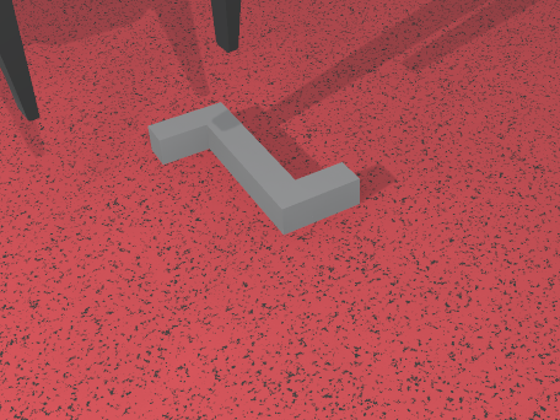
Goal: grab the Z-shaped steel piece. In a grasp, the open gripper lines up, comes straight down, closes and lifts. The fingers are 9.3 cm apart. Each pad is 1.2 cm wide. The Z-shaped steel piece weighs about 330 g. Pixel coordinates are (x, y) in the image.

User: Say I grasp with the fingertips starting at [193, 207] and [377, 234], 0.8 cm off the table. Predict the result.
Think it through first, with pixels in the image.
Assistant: Way in: clear.
The fingers overlap it by 0.9 cm from their tips.
They meet a corner or a slope.
That's too steep for friction to hold.
Answer: It slips out as the fingers close.
